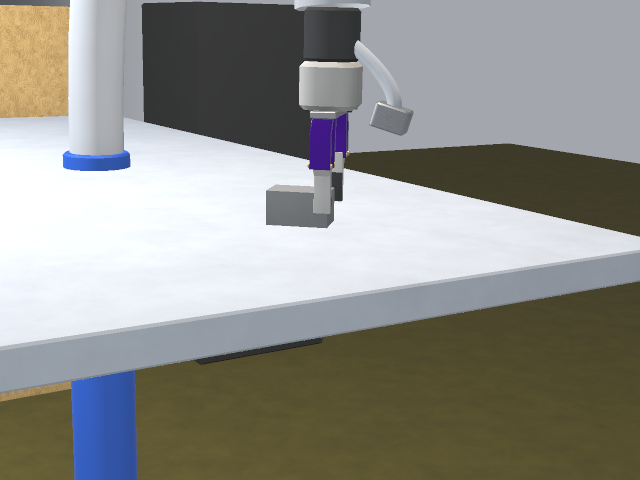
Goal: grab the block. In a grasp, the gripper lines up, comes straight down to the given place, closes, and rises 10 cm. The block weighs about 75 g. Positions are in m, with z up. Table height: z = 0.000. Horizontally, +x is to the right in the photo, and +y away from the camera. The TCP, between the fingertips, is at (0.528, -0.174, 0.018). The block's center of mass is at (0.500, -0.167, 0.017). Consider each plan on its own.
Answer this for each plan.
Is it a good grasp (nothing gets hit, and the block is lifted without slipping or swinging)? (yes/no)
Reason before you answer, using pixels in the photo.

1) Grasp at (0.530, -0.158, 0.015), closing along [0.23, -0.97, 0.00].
Open fingertips: (322, 201) and (337, 212)
Their height above the table: 0.015 m
Way in: clear.
The fingers overlap it by 0.019 m from their tips.
They meet a corner or a slope.
That's too steep for friction to hold.
Answer: no

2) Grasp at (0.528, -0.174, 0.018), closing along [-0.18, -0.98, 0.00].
Open fingertips: (323, 212) and (334, 201)
Their height above the table: 0.018 m
Way in: clear.
The fingers overlap it by 0.016 m from their tips.
Width at the pads: 0.039 m
Once gripped, the pads press on it head-on.
Weight: about 75 g
Center of mass: (300, 205), 0.028 m horizontally from the middle of where it's gripped
The pads can hold that.
Answer: yes

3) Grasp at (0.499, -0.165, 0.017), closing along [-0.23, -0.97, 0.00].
Open fingertips: (291, 211) and (306, 200)
Their height above the table: 0.017 m
Way in: clear.
The fingers overlap it by 0.017 m from their tips.
Width at the pads: 0.039 m
Once gripped, the pads press on it head-on.
Weight: about 75 g
Center of mass: (300, 205), 0.002 m horizontally from the middle of where it's gripped
The pads can hold that.
Answer: yes

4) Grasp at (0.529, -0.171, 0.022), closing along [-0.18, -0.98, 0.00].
Open fingertips: (323, 207) and (334, 196)
Their height above the table: 0.022 m
Way in: clear.
The fingers overlap it by 0.012 m from their tips.
Width at the pads: 0.039 m
Once gripped, the pads press on it head-on.
Weight: about 75 g
Center of mass: (300, 205), 0.028 m horizontally from the middle of where it's gripped
The pads can hold that.
Answer: yes

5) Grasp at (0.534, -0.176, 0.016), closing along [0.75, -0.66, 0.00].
Open fingertips: (309, 205) and (358, 213)
Their height above the table: 0.016 m
Way in: a finger hits the block at (304, 188).
Answer: no

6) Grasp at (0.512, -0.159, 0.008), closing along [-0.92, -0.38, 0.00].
Open fingertips: (282, 215) and (340, 211)
Their height above the table: 0.008 m
Way in: a finger hits the block at (285, 190).
Answer: no
